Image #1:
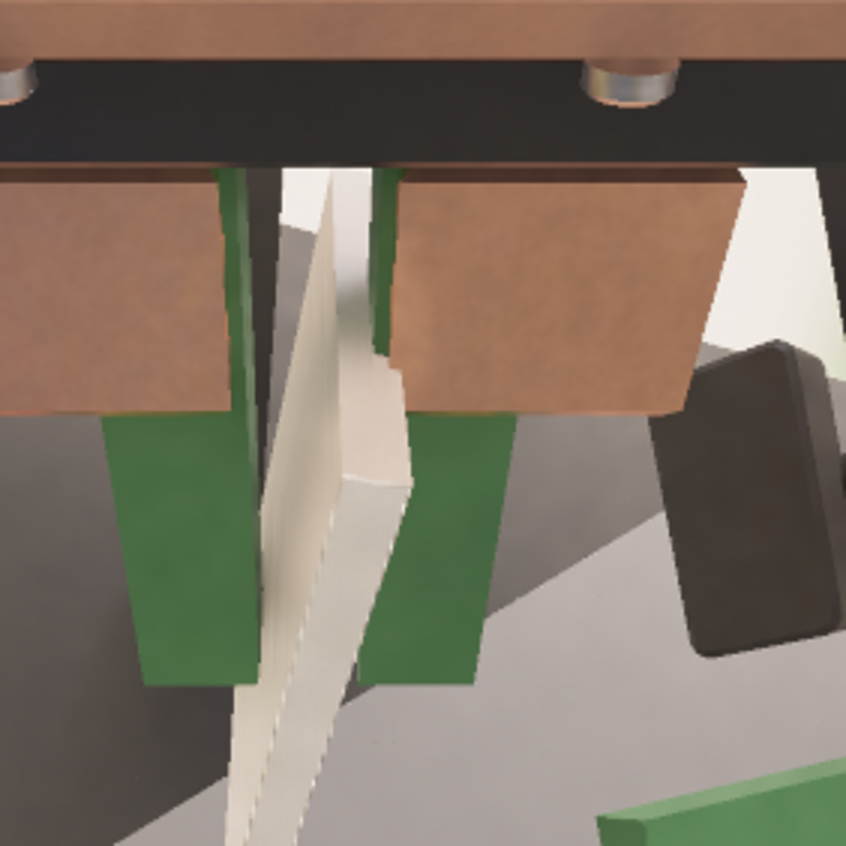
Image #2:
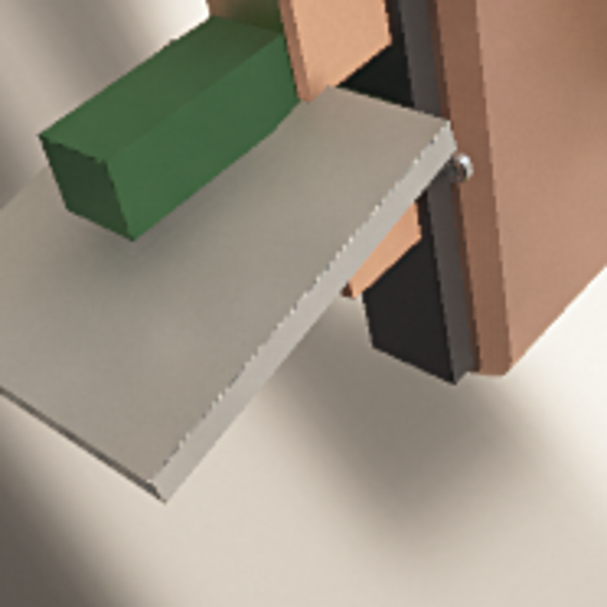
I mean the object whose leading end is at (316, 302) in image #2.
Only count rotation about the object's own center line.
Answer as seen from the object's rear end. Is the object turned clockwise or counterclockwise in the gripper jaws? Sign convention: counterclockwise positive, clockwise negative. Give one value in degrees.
-12
